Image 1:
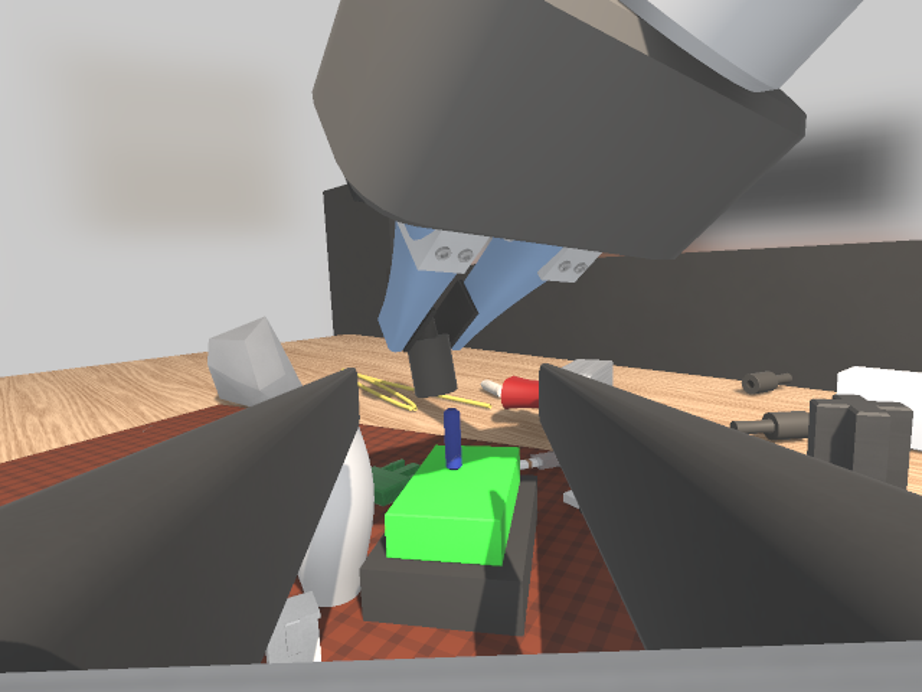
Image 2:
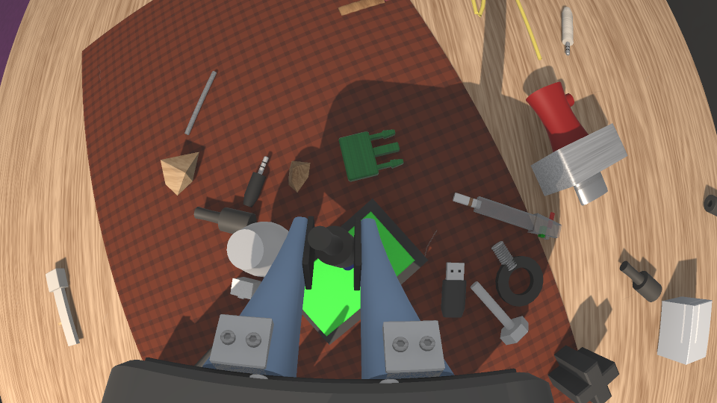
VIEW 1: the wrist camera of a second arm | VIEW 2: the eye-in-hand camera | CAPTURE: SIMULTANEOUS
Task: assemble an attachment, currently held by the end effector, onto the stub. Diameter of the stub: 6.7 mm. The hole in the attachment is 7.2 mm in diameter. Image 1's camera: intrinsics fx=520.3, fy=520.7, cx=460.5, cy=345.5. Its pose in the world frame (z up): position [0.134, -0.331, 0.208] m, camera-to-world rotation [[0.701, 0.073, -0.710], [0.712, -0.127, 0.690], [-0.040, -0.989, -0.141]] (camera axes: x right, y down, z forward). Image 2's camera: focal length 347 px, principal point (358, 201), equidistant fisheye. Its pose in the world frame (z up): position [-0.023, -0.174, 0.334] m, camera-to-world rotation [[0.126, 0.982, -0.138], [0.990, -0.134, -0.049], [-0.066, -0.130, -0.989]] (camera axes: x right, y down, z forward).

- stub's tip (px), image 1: (451, 409)
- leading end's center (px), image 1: (436, 392)
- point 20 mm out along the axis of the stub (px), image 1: (449, 360)
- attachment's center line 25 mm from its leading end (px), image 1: (426, 332)
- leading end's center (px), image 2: (342, 250)
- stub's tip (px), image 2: (347, 264)
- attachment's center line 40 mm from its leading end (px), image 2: (323, 240)
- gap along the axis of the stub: 6 mm
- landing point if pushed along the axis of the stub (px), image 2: (344, 250)
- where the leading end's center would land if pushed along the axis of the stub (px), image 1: (437, 406)

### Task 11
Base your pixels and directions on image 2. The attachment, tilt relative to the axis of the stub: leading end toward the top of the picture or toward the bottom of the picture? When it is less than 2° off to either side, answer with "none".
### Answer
down

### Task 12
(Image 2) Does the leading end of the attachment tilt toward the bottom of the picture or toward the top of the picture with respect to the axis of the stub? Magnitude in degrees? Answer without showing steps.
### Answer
down, 6°

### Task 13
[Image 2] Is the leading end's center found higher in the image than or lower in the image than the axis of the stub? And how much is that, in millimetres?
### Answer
higher, 7 mm

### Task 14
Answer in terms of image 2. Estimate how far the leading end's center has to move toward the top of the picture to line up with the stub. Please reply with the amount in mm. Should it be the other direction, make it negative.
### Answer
-7

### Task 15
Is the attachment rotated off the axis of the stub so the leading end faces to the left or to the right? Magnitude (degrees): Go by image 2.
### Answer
right, 4°

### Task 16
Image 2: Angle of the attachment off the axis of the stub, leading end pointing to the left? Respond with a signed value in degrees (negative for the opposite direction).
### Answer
-4

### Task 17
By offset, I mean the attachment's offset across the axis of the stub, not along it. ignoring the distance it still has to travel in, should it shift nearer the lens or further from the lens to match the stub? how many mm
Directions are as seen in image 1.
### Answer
nearer the lens, 5 mm

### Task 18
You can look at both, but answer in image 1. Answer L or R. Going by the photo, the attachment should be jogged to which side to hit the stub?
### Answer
R
